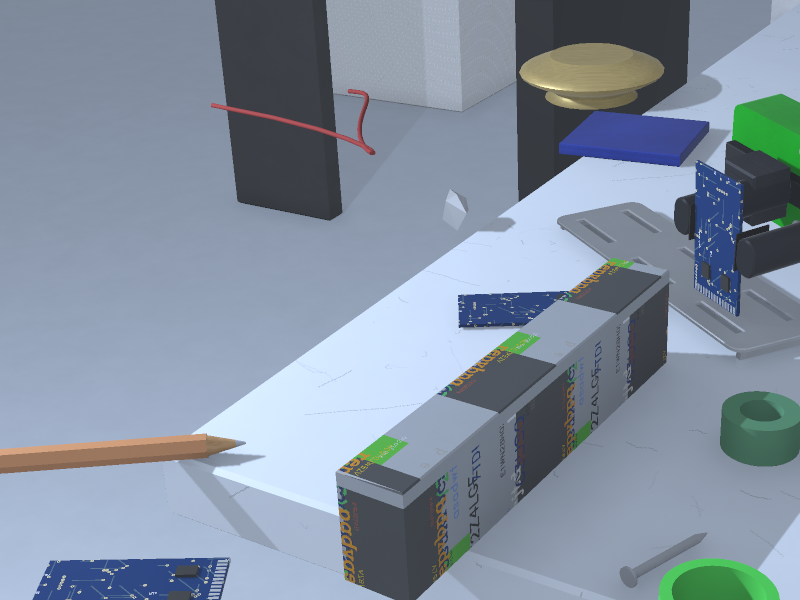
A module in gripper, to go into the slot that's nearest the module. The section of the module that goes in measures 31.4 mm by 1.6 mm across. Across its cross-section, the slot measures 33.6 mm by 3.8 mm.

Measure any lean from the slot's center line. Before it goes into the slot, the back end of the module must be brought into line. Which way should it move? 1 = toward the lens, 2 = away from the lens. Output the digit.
2
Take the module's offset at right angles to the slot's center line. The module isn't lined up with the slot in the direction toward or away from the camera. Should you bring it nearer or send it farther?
Nearer
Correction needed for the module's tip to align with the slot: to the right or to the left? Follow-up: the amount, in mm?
right, 1 mm
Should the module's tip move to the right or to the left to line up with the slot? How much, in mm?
right, 1 mm
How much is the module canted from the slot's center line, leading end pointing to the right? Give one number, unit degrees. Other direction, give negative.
+1
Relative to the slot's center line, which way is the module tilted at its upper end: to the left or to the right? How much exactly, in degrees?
left, 1 degree
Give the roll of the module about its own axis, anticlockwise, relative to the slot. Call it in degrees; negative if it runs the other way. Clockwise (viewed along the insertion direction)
+3
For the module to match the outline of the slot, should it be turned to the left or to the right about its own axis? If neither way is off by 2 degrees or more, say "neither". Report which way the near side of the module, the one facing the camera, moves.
left
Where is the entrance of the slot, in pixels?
[718, 316]
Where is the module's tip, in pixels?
[716, 301]
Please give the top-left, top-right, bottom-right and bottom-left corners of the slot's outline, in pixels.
[693, 302], [701, 300], [743, 330], [736, 332]
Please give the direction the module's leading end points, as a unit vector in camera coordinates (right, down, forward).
[0.09, 0.87, 0.49]
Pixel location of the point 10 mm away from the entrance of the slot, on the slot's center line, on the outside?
[719, 296]
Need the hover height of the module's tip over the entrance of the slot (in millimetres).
4 mm
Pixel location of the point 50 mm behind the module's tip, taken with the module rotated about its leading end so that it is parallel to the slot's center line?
[721, 197]
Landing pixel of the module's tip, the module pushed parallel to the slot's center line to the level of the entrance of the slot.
[715, 310]
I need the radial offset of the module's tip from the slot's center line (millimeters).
6 mm
